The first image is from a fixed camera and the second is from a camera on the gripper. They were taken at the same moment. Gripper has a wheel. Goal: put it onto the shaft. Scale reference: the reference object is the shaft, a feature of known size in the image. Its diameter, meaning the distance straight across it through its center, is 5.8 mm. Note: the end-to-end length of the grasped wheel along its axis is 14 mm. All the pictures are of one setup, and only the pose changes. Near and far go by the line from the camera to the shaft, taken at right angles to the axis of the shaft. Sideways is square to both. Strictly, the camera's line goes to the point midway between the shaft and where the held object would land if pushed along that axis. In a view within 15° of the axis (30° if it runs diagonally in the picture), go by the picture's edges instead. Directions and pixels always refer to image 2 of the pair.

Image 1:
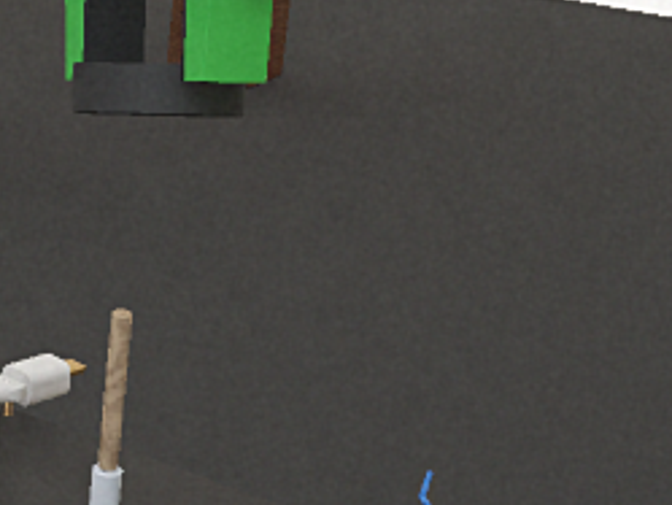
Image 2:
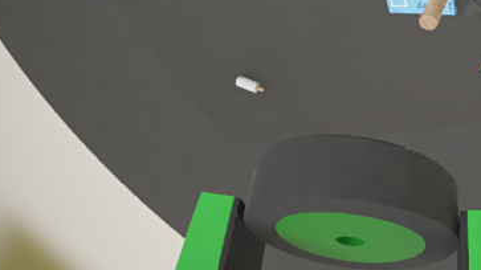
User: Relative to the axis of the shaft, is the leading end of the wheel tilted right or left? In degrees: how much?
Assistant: Left, 16°
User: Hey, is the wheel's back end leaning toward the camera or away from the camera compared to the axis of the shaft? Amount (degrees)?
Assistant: 0°
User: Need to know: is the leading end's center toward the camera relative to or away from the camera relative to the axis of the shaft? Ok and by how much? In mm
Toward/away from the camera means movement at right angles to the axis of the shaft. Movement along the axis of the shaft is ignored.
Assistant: Away, 4.9 mm
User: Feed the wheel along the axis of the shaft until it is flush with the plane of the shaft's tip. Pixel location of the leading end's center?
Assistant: x=425, y=35

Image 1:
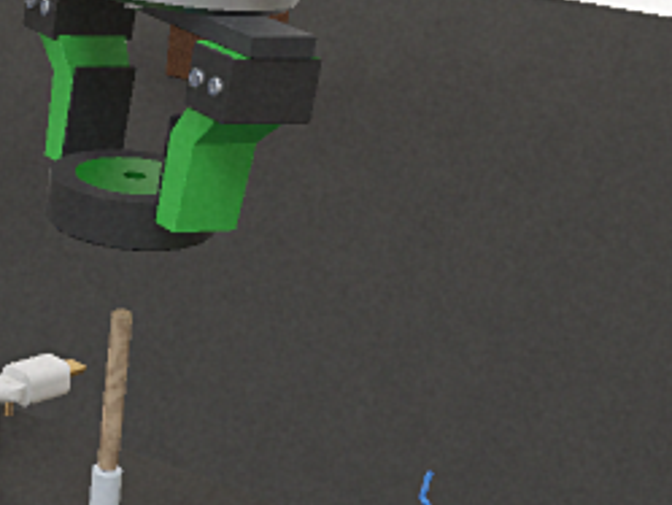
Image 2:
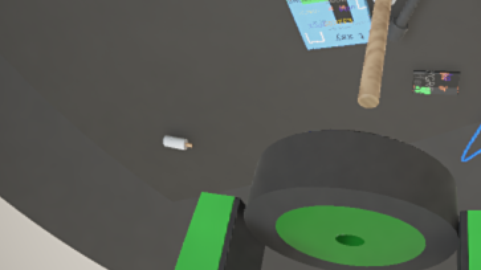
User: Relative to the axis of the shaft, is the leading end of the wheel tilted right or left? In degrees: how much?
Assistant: 0°
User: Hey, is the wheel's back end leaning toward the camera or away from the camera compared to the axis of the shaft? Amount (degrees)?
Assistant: 0°
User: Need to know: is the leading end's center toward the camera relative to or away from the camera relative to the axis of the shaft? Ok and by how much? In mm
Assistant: Toward, 0.2 mm
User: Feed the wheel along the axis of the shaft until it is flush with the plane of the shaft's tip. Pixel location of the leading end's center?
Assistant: x=367, y=102

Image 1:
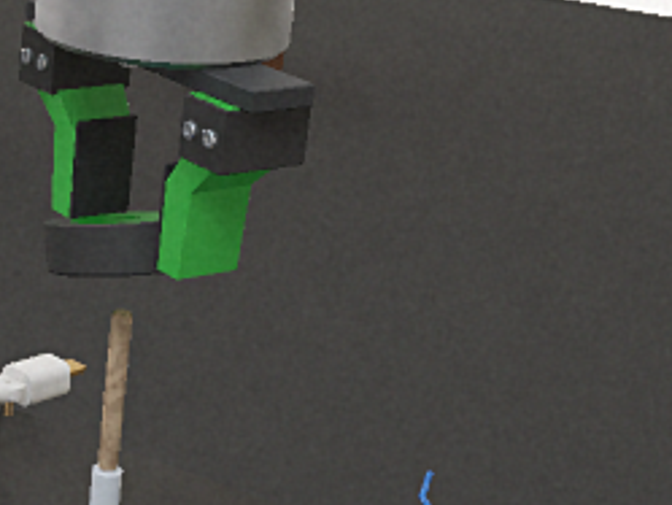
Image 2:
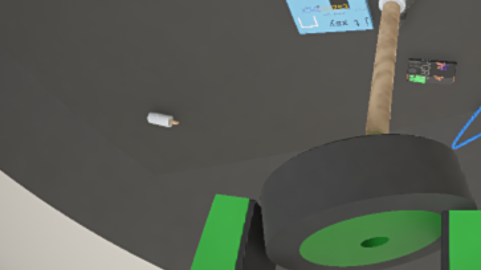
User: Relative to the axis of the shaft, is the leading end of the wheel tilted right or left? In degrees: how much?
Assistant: Left, 16°
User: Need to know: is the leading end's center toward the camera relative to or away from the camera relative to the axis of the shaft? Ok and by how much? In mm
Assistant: Away, 0.5 mm
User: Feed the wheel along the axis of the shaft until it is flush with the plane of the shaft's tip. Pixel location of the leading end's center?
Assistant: x=368, y=135
